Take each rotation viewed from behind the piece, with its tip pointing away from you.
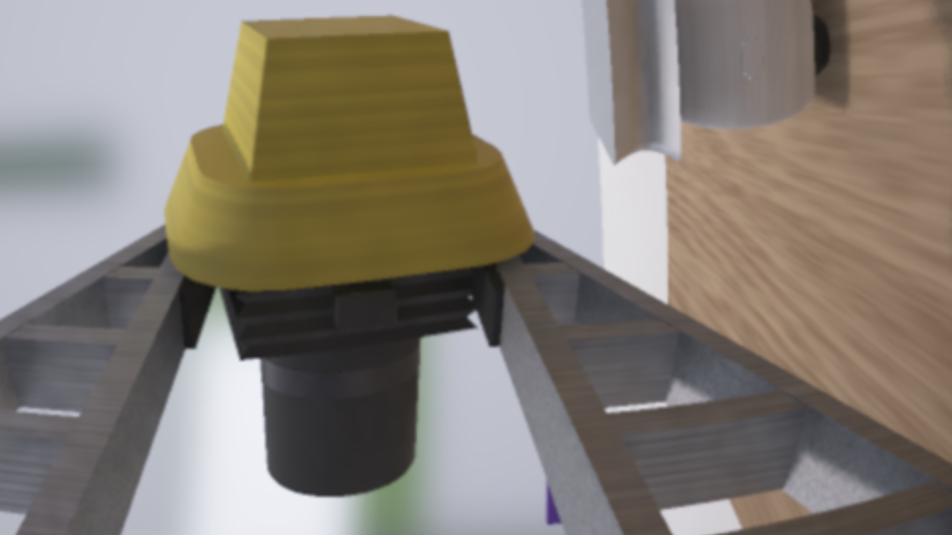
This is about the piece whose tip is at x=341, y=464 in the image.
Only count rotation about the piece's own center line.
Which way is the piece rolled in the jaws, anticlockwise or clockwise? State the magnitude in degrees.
anticlockwise, 15°

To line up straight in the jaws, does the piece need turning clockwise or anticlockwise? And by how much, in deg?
clockwise, 15°
